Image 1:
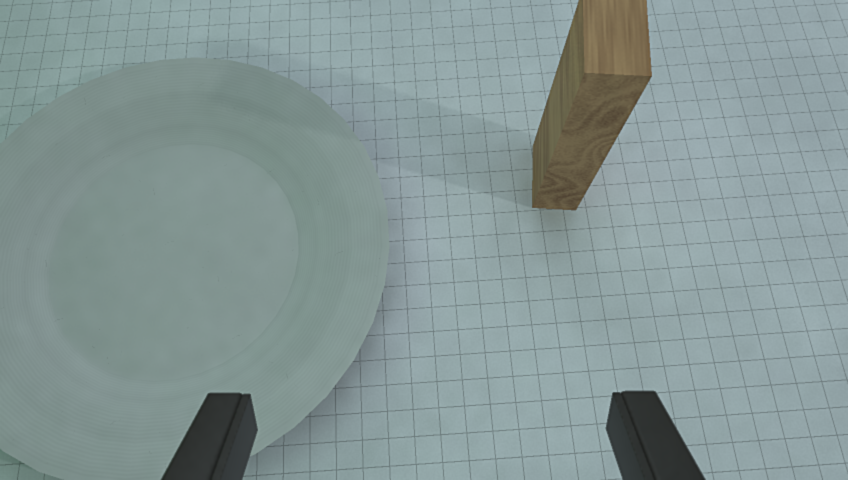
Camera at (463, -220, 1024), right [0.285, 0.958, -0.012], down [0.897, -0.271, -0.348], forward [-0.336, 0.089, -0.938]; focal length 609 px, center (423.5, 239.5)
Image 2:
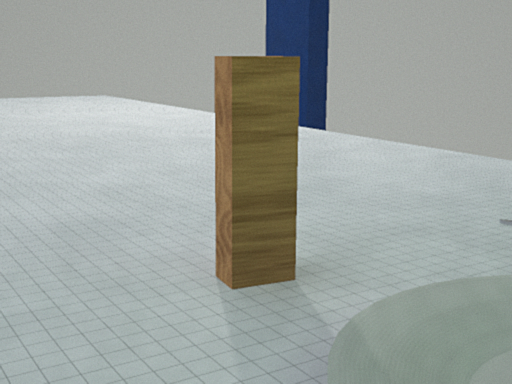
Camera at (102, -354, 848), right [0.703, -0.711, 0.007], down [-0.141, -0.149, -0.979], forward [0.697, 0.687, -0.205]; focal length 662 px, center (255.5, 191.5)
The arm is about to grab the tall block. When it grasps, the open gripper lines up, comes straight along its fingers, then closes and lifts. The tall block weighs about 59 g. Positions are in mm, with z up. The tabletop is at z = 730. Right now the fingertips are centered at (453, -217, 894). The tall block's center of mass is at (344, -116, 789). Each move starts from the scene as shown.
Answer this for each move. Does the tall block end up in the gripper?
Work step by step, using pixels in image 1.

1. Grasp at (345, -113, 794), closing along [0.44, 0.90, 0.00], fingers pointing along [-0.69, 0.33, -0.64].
Open fingertips: (504, 101) and (673, 123)
Their height above the table: 64 mm
Way in: clear.
The fingers overlap it by 30 mm from their tips.
Width at the pads: 23 mm
Once gripped, the pads press on it head-on.
Weight: about 59 g
Center of mass: (578, 119)
The pads can hold that.
Answer: Yes.

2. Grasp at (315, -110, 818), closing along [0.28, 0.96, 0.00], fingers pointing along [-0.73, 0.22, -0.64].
Open fingertips: (493, 22) and (669, 20)
Their height above the table: 88 mm
Way in: clear.
The fingers overlap it by 52 mm from their tips.
Width at the pads: 23 mm
Once gripped, the pads press on it head-on.
Weight: about 59 g
Center of mass: (578, 119)
The pads can hold that.
Answer: Yes.

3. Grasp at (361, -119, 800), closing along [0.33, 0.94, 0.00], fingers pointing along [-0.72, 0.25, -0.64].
Open fingertips: (503, 136) and (680, 143)
Their height above the table: 70 mm
Way in: clear.
The fingers overlap it by 6 mm from their tips.
Width at the pads: 22 mm
Once gripped, the pads press on it head-on.
Weight: about 59 g
Center of mass: (578, 119)
The pads can hold that.
Answer: Yes.
